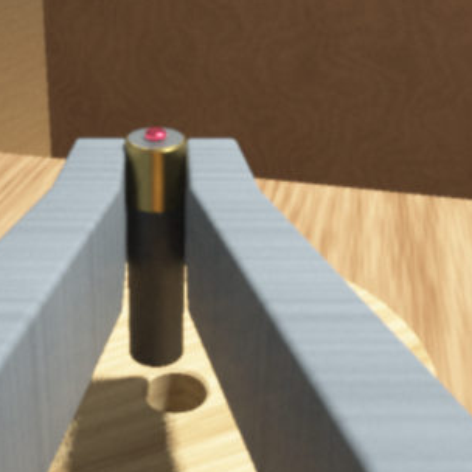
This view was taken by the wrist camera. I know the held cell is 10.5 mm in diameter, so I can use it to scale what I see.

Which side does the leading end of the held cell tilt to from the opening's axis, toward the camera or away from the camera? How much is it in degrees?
0°
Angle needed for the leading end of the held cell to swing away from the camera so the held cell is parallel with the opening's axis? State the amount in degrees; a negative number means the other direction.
0
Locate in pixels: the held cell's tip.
(156, 352)
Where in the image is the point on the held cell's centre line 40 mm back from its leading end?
(155, 159)
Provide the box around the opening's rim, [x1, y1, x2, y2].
[144, 369, 206, 411]
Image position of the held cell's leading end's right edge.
(182, 352)
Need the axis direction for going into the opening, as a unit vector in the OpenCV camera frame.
[0.00, 0.93, 0.38]
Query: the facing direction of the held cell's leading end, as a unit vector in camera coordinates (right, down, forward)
[0.00, 0.93, 0.38]
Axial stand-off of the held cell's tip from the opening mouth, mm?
9 mm
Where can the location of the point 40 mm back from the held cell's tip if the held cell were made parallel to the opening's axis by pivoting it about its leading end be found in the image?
(156, 159)
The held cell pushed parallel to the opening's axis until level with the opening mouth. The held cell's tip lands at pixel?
(156, 391)
